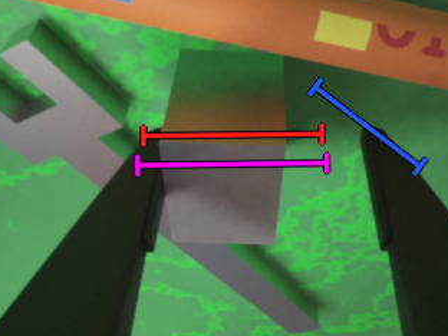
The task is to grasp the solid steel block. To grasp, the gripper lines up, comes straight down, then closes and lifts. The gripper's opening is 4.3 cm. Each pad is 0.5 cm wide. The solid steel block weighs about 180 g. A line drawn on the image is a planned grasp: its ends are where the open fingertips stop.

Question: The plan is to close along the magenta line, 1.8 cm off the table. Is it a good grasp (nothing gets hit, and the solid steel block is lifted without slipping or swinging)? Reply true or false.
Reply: true
